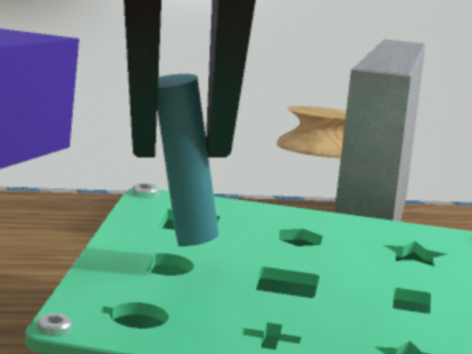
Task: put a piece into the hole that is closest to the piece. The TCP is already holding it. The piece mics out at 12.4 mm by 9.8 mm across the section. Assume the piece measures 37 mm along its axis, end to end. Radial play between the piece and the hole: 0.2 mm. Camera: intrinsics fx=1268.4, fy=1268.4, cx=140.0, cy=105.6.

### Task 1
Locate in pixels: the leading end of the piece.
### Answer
(191, 236)
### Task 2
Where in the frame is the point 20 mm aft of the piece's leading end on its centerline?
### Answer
(180, 152)
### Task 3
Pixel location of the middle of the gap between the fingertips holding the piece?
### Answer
(180, 152)
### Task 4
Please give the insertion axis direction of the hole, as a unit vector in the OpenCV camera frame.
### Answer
[-0.06, 0.96, 0.28]
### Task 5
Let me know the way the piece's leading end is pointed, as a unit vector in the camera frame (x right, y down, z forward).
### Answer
[0.14, 0.96, 0.22]
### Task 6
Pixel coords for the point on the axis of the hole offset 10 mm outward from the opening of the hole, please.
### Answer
(169, 223)
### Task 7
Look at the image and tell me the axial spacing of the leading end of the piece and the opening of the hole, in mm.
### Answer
8
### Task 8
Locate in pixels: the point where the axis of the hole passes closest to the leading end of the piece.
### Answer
(168, 232)
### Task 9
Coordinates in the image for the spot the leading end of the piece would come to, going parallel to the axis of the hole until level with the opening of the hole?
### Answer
(189, 268)
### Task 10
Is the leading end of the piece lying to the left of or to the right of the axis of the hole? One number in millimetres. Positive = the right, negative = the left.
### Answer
5
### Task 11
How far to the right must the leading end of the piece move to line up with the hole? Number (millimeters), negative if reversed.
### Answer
-5
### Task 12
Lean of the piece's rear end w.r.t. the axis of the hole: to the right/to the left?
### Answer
left
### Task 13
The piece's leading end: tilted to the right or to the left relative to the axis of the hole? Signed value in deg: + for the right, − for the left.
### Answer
12
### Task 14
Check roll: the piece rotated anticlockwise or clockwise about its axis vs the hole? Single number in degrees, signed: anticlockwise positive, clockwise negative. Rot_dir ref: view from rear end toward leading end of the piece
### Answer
16
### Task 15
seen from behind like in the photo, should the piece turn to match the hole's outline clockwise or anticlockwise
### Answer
clockwise
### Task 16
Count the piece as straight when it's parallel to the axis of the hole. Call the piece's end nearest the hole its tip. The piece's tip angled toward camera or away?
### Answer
toward
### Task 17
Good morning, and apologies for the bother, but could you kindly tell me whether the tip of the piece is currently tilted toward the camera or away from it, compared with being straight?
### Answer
Toward
